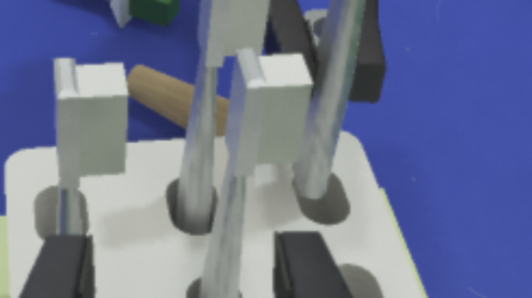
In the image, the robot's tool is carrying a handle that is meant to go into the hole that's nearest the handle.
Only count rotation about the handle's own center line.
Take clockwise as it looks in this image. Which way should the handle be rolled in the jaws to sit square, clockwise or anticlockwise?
clockwise

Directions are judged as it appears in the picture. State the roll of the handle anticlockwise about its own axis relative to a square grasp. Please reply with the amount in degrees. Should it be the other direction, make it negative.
8.1

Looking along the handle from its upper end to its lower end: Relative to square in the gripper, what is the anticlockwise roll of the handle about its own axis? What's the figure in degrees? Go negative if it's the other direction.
8.1
